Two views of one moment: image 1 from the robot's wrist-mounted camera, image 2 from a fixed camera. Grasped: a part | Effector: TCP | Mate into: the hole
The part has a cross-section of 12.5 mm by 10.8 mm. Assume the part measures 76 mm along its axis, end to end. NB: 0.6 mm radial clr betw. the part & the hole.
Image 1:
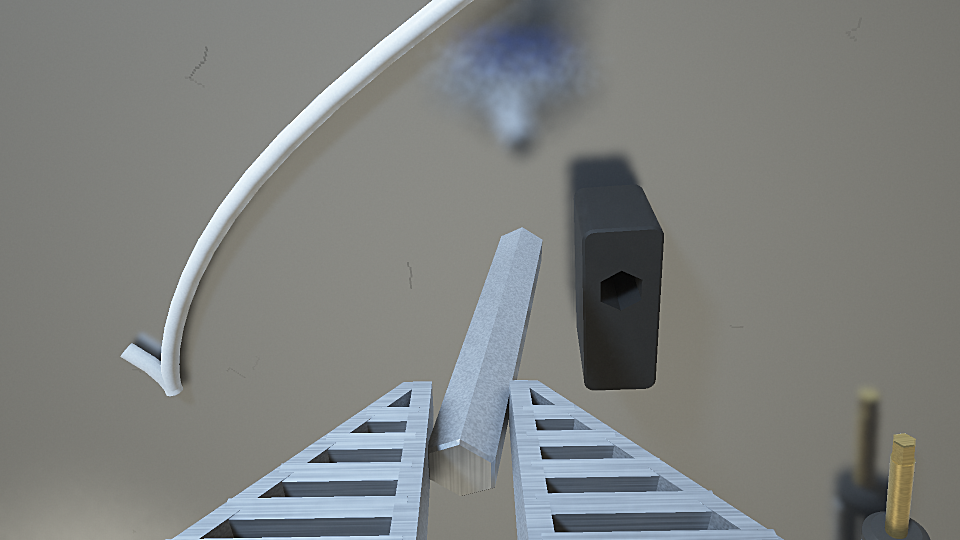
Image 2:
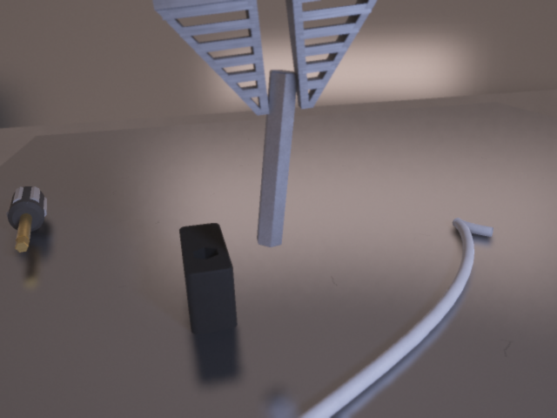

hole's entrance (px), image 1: (621, 290)
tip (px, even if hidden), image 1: (521, 247)
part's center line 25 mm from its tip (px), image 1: (507, 297)
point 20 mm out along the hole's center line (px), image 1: (632, 330)
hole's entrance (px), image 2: (205, 253)
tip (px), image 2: (269, 242)
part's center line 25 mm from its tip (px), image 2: (273, 190)
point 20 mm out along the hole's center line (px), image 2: (202, 215)
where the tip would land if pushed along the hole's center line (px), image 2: (270, 265)
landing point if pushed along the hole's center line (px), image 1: (521, 228)

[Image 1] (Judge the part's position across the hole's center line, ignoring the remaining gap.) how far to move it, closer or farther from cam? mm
farther, 25 mm

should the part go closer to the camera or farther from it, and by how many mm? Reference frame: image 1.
farther from the camera, 25 mm

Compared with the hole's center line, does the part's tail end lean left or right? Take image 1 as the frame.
left

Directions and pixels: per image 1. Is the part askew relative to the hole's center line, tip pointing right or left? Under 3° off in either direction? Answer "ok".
right

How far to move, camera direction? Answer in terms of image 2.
19 mm away from the camera.
